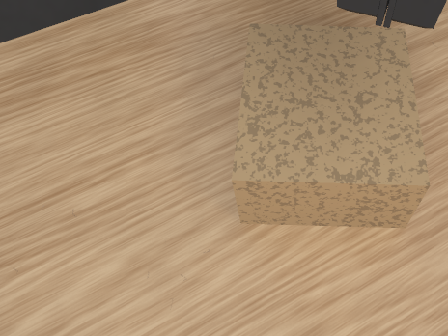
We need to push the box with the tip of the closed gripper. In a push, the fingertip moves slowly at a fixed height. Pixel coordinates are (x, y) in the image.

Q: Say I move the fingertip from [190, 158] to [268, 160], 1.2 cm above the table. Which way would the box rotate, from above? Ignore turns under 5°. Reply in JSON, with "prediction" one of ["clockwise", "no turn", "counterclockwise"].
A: {"prediction": "counterclockwise"}
